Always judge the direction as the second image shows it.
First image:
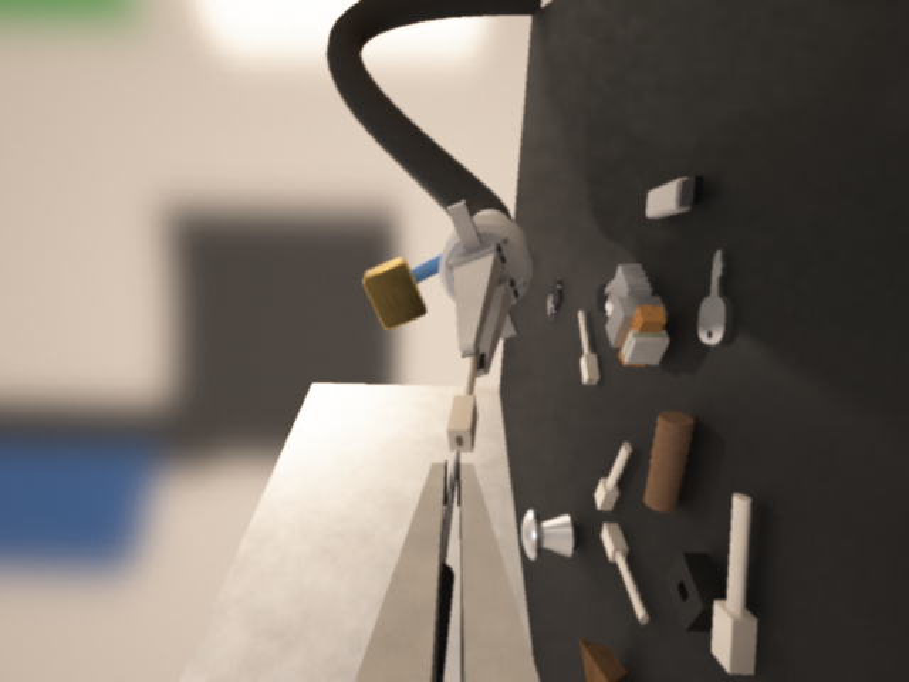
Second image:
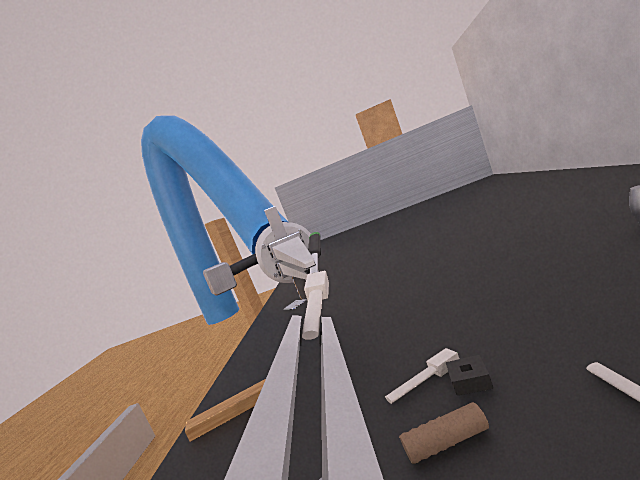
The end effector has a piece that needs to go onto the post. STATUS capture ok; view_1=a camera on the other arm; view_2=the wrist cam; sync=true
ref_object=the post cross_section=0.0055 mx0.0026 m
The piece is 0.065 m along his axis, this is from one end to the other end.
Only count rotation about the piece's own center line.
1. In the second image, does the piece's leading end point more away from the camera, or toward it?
Away

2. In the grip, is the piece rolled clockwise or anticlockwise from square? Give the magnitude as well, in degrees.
Anticlockwise, 17°
